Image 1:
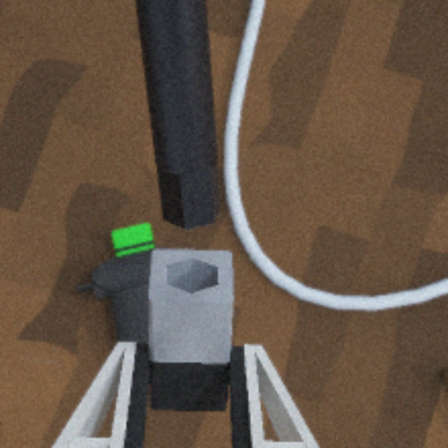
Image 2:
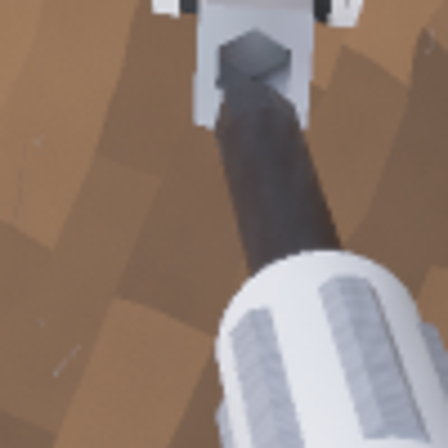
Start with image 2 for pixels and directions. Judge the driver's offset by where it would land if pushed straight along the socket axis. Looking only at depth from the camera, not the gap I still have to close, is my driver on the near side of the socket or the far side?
It's on the far side.
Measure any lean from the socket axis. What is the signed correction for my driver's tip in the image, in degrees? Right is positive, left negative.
6°
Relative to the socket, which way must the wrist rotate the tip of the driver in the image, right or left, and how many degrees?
Right, 6 degrees
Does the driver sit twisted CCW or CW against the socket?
It sits twisted 12° CW.
